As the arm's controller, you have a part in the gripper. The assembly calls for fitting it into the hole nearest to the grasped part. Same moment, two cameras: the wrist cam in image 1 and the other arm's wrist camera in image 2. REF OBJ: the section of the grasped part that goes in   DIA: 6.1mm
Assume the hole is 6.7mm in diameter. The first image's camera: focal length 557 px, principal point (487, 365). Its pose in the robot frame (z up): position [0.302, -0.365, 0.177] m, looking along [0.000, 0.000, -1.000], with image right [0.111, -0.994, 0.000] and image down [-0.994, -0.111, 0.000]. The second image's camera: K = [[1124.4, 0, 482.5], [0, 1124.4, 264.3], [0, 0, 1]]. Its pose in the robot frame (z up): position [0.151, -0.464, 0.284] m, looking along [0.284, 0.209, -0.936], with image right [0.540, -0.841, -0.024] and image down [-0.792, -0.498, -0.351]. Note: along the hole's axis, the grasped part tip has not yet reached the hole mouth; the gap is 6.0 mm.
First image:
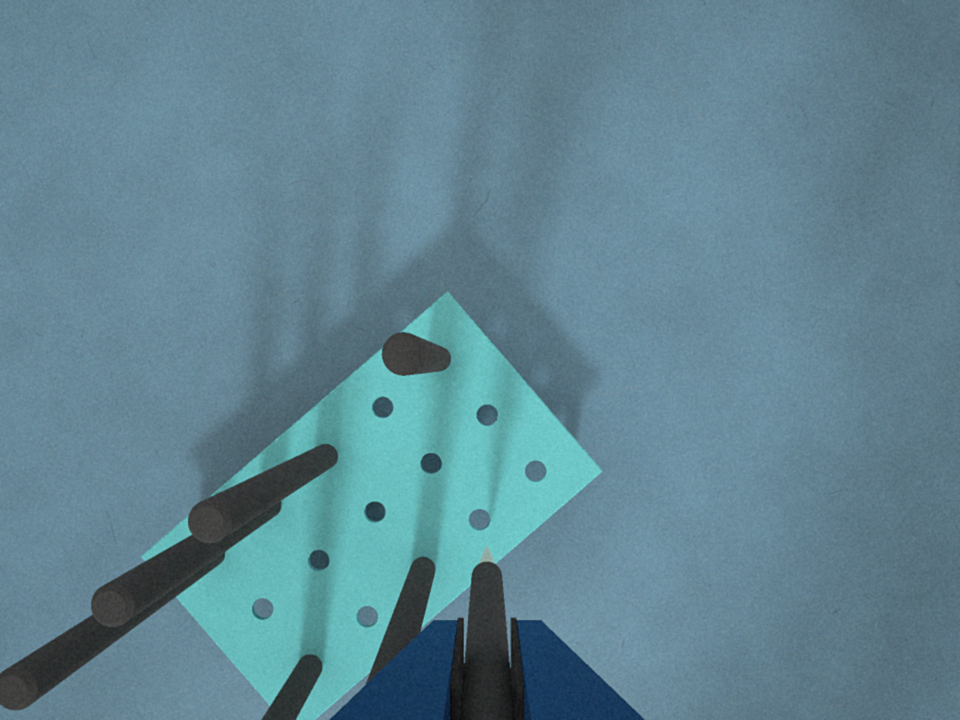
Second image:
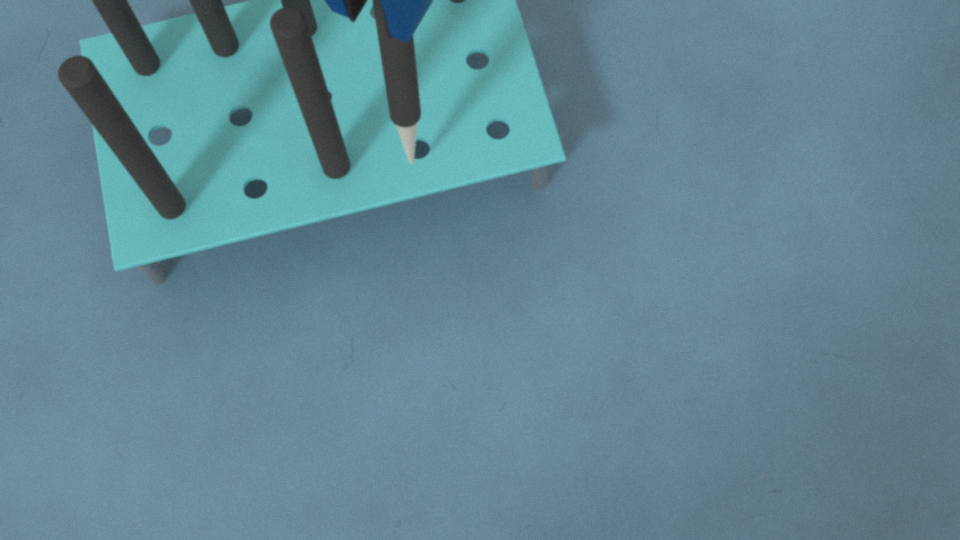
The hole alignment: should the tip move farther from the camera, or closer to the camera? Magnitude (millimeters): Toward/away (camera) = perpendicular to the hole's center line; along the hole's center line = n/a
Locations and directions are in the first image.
7 mm closer

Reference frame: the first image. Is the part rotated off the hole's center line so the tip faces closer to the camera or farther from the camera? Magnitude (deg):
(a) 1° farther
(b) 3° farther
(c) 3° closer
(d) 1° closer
b

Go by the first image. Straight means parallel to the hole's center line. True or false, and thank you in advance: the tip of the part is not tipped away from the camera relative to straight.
False
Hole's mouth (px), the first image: (479, 519)
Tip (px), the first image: (486, 548)
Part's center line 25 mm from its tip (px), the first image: (486, 576)
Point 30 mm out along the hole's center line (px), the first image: (477, 552)
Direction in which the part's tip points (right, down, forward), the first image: [0.00, 0.05, 1.00]
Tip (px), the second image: (411, 162)
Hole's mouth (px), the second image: (417, 148)
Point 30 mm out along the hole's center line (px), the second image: (408, 94)
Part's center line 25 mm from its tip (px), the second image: (405, 114)
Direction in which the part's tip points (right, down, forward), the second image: [0.00, 0.39, 0.92]
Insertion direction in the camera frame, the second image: [0.02, 0.35, 0.94]
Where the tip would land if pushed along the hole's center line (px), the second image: (413, 172)
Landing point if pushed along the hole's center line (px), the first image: (486, 542)

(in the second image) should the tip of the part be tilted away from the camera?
yes

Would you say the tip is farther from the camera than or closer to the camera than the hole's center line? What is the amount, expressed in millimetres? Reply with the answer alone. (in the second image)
7 mm closer
